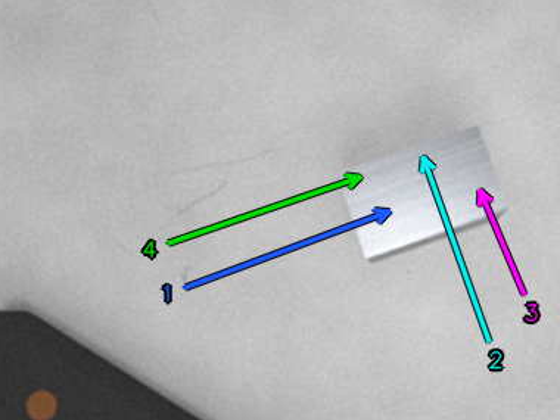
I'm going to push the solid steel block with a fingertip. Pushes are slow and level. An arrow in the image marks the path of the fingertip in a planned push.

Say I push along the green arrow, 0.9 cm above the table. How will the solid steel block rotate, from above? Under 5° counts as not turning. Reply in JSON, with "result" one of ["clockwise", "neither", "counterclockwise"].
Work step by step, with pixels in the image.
The push goes from (169, 242) to (359, 177).
In the image, it goes mostly right.
The center of mass is at (422, 198).
The push's line passes above the center of mass.
Pushing right, above the center of mass, turns it clockwise.
Answer: {"result": "clockwise"}
